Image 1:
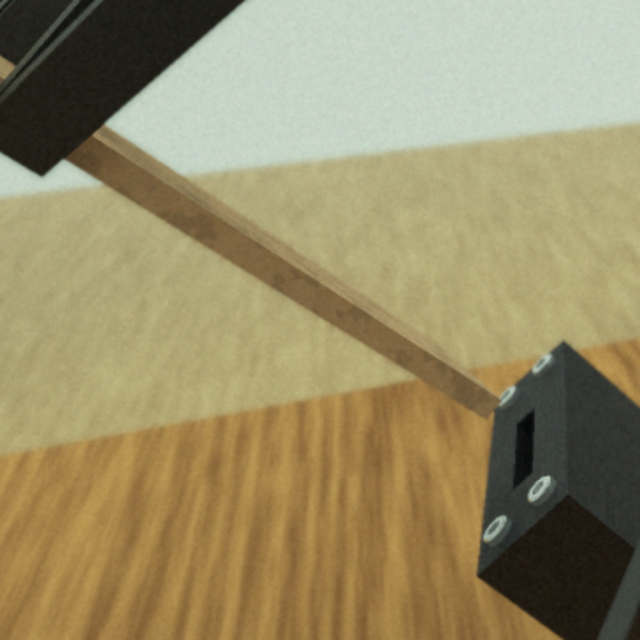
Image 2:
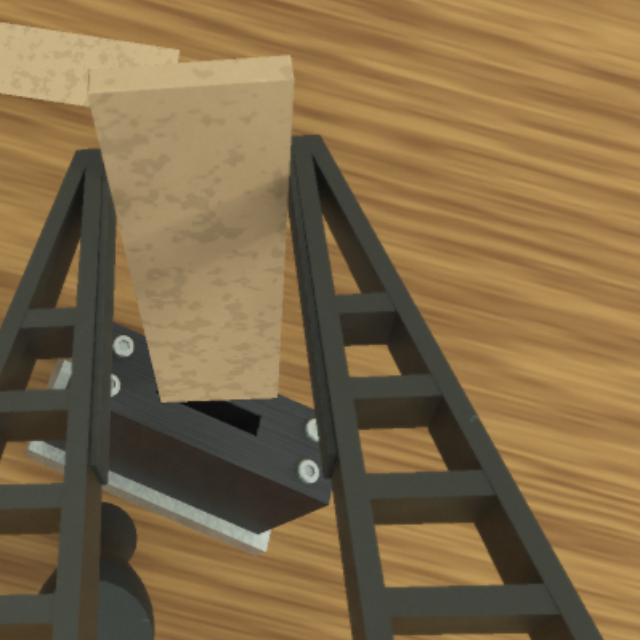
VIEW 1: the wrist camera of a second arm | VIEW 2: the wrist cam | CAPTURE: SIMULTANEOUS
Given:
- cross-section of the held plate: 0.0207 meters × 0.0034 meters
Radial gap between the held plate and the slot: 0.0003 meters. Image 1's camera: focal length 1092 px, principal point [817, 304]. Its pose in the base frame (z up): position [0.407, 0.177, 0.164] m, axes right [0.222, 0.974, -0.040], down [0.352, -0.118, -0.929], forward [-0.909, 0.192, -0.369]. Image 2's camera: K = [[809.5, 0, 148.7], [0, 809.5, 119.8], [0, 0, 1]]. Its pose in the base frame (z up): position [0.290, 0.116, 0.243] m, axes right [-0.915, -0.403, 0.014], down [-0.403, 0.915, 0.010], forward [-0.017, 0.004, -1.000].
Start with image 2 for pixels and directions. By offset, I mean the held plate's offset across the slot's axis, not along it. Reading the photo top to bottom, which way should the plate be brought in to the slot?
Toward the top

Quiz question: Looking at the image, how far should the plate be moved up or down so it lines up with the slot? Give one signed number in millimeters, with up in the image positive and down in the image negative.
+1.9 mm

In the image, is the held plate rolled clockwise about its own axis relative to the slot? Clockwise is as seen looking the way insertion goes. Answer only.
No

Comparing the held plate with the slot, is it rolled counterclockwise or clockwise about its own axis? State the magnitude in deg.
Counterclockwise, 18°

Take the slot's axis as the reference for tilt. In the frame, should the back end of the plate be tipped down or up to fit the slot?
down

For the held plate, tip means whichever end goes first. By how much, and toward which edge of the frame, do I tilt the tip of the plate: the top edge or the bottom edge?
5° toward the top edge
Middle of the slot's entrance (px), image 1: [523, 446]
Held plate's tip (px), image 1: [463, 381]
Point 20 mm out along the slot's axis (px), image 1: [420, 362]
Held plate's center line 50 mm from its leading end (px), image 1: [141, 176]
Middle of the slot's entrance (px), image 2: [209, 404]
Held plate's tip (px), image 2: [218, 391]
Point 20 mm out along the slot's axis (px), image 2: [245, 372]
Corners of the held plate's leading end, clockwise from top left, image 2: [161, 384], [275, 379], [277, 398], [161, 402]
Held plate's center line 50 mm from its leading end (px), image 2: [205, 246]
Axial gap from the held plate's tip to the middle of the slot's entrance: 14.4 mm
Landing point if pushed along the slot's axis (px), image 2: [194, 413]
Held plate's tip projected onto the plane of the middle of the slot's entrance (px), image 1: [536, 441]

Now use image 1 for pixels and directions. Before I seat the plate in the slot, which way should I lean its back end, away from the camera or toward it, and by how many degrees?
Away from the camera, by 21 degrees.

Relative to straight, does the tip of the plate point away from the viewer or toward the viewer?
away

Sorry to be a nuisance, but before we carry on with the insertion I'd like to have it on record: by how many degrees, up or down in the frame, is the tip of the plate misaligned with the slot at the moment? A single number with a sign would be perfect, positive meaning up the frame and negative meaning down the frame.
+6°

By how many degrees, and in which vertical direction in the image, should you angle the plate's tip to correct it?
6° down
